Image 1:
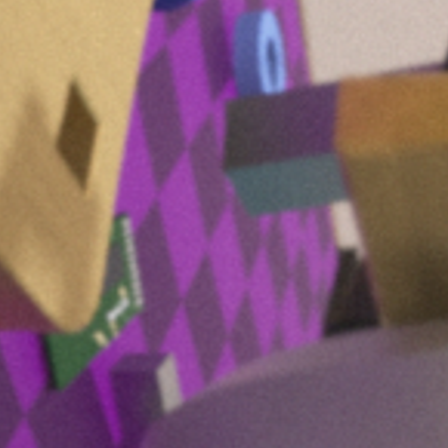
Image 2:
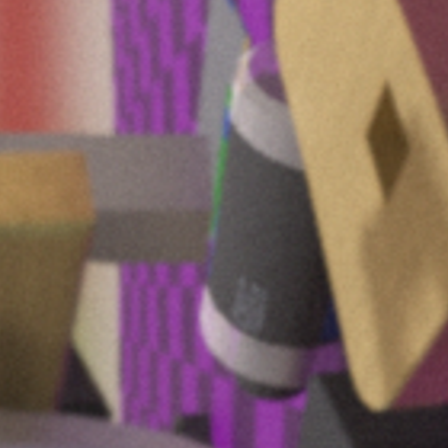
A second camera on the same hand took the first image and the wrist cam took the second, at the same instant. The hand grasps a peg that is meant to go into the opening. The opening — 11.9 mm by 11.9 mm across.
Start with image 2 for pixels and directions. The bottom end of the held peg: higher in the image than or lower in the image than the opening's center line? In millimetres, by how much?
6.1 mm lower
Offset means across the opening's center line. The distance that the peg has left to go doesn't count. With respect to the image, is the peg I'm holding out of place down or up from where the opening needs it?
down
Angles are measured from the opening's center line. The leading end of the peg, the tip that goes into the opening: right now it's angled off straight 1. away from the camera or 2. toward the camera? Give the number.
2
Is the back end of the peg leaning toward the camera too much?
No
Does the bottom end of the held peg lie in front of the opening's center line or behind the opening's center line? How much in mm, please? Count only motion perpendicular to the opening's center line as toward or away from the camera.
2.6 mm in front
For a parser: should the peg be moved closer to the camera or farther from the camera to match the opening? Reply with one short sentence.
It should be moved farther from the camera.
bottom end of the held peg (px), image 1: (236,159)
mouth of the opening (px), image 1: (80,135)
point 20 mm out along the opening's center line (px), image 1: (219,128)
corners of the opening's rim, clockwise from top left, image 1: (73,74), (102,126), (88,196), (56,146)
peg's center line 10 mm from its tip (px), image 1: (312,146)
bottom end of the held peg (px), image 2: (207,199)
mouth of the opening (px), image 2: (383,142)
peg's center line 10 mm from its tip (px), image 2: (122,199)
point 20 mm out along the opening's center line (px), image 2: (229,147)
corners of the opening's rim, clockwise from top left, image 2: (384,74), (408,148), (382,209), (361,136)
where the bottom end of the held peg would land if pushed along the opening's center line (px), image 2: (392,191)
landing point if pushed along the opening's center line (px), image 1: (68,167)
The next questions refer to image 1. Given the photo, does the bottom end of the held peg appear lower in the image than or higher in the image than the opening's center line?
lower
